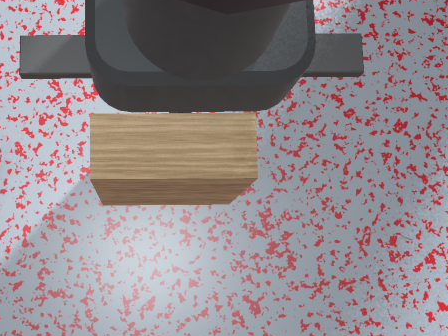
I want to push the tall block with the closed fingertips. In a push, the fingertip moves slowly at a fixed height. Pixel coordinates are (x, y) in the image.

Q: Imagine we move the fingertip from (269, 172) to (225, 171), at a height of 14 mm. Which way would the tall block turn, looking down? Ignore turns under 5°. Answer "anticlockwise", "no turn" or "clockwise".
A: no turn
